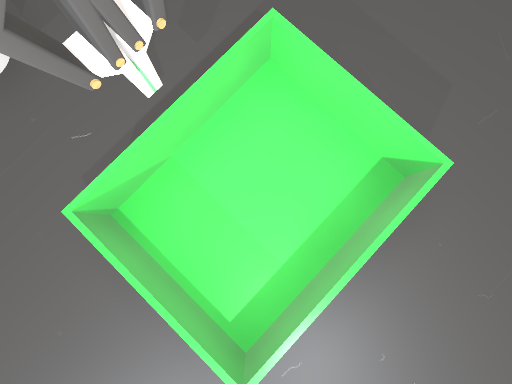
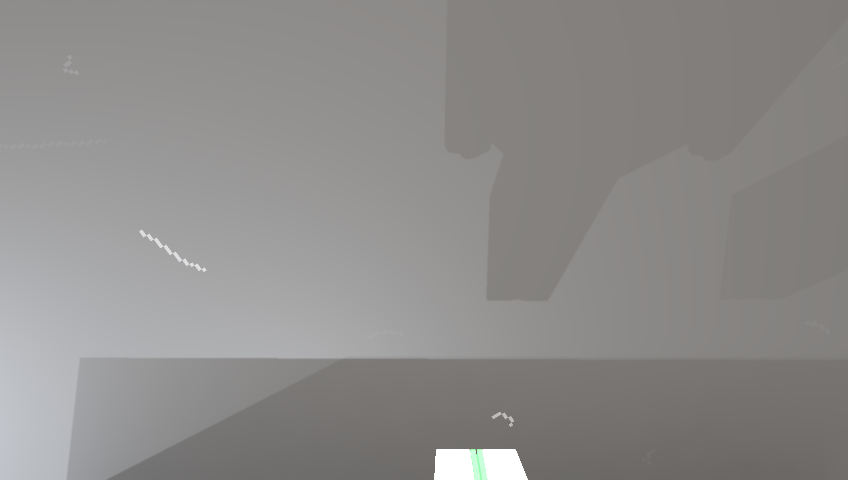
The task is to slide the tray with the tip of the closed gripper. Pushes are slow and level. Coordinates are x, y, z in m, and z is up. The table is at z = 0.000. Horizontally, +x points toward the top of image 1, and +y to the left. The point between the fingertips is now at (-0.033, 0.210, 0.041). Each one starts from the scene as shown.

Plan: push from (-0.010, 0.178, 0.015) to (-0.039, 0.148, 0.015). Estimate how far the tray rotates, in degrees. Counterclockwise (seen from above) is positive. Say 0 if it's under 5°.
-8

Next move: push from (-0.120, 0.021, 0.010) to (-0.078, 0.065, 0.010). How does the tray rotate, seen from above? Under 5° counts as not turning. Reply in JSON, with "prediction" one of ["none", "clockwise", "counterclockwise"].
{"prediction": "counterclockwise"}

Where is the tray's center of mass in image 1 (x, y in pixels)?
(258, 194)

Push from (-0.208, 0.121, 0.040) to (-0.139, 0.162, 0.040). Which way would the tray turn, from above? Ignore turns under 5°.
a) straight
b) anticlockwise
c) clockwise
c

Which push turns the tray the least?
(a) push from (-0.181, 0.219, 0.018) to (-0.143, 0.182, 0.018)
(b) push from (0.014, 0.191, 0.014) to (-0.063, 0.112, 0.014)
(a)

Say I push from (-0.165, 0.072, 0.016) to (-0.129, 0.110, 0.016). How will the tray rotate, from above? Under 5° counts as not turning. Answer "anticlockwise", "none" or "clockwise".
none
